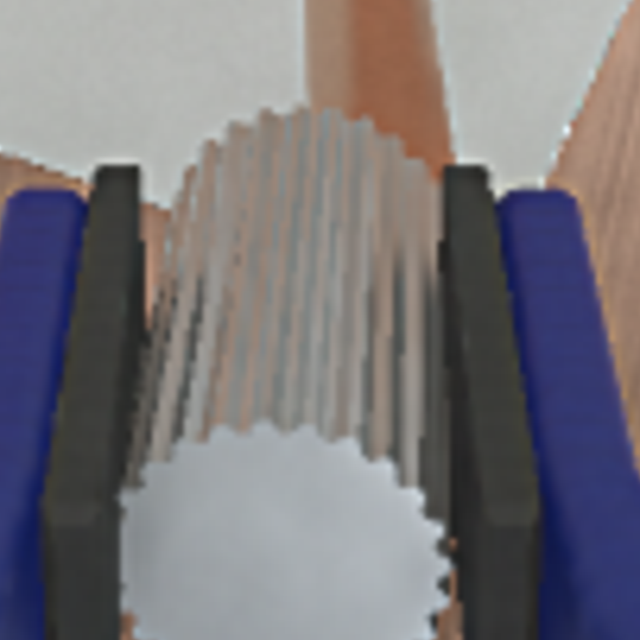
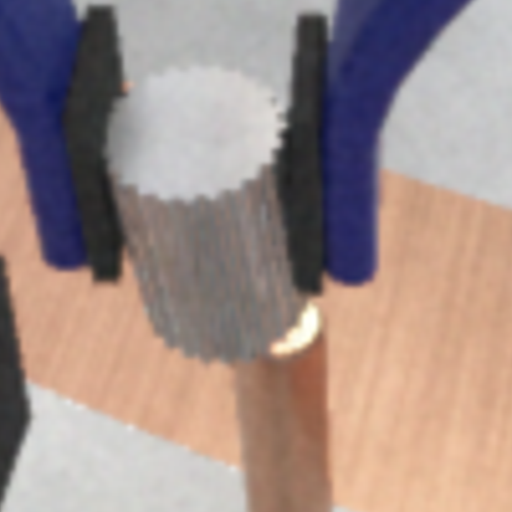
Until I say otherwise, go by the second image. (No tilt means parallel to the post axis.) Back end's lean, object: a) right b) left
b

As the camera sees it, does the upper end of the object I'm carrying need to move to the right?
Yes

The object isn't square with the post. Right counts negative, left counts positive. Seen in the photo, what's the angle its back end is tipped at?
4.5°

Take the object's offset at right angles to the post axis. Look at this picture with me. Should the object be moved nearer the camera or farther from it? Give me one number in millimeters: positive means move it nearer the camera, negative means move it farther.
+2.2 mm

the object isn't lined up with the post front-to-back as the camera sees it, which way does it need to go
forward, toward the camera

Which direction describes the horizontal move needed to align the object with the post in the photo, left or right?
Right
